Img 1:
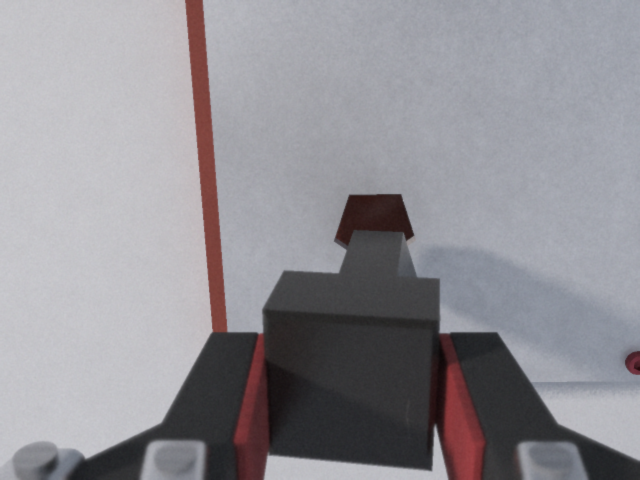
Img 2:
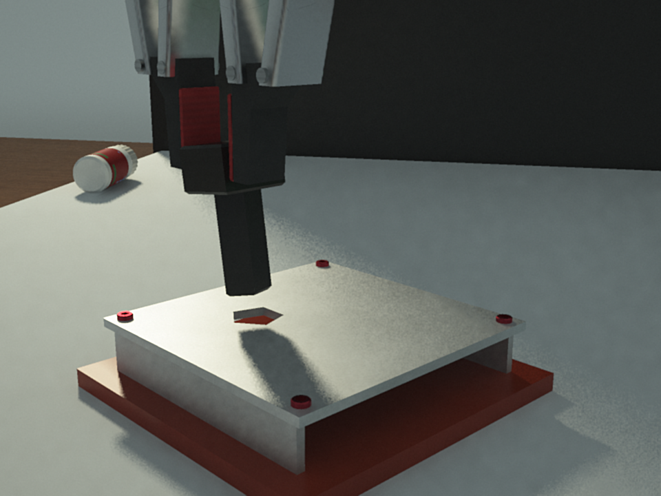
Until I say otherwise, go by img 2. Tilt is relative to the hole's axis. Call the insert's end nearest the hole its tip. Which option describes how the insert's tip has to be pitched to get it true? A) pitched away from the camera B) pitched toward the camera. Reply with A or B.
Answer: A

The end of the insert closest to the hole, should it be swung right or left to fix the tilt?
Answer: It should be swung left.

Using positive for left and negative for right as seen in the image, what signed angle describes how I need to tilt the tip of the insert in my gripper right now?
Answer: 5°

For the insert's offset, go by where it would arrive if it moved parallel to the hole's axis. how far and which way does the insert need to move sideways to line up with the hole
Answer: 3.0 mm right

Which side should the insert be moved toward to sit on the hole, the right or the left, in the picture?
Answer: right

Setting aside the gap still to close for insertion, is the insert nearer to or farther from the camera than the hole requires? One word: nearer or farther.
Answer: nearer

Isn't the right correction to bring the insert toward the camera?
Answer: No

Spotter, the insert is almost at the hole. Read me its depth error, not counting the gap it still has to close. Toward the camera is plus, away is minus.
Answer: +2.6 mm
